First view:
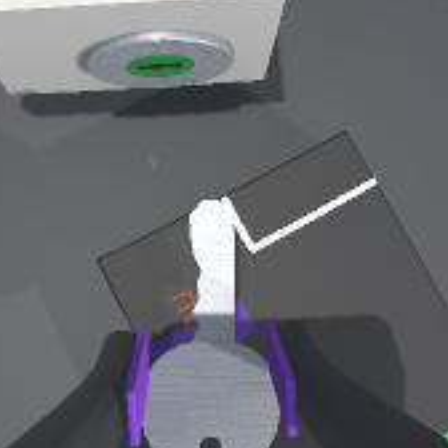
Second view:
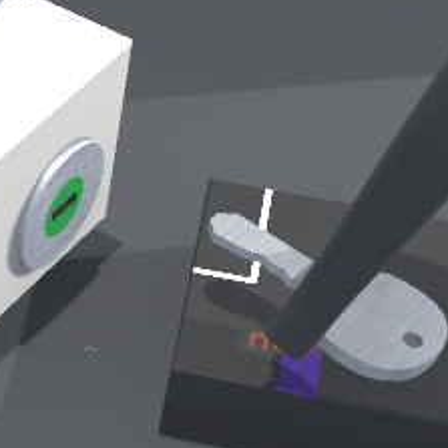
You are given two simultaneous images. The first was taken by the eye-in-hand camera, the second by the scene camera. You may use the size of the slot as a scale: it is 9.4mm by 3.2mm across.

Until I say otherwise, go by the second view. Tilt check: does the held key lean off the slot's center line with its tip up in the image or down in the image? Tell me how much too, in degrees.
Up, 6°
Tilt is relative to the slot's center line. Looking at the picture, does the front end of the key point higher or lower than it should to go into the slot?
higher
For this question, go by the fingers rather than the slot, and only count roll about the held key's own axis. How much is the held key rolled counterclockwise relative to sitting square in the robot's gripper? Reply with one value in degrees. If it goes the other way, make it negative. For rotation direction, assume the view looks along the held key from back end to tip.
-2
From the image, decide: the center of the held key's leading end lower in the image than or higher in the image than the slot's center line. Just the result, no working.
Higher
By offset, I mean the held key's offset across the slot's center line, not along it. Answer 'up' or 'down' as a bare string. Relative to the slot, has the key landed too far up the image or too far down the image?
up
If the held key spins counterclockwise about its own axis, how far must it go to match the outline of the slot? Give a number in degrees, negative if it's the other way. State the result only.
2
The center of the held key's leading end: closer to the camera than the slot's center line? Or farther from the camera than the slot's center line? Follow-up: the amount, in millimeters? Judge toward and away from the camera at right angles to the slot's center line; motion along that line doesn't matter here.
0.0 mm
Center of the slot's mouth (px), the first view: (160, 66)
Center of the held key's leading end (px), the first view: (210, 200)
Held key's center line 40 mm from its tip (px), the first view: (210, 409)
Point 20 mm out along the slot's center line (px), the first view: (165, 159)
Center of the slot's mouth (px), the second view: (64, 206)
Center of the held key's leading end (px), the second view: (212, 220)
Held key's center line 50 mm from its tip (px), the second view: (423, 354)
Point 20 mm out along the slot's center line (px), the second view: (144, 247)
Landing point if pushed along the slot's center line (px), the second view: (89, 159)
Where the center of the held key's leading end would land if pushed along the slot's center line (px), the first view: (199, 50)
